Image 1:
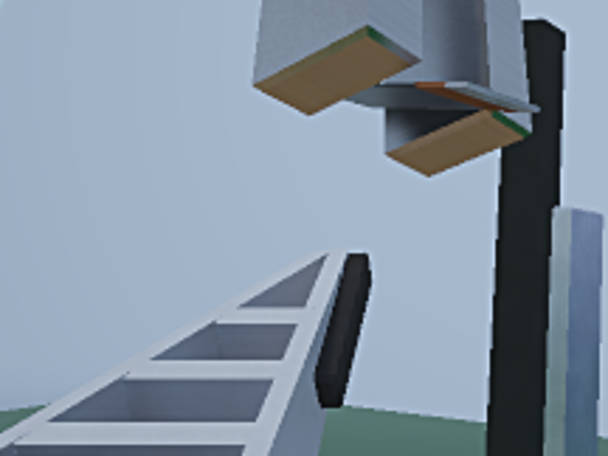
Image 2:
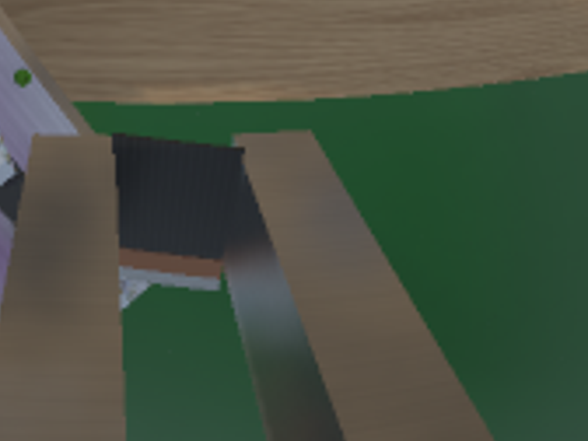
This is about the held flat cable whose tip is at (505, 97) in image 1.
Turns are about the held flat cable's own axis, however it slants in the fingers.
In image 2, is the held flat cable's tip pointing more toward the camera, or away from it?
Away

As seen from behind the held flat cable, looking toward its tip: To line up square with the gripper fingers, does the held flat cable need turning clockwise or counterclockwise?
Counterclockwise

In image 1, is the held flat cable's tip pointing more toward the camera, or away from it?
Toward

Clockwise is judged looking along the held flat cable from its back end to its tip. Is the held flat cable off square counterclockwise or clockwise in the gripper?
Clockwise
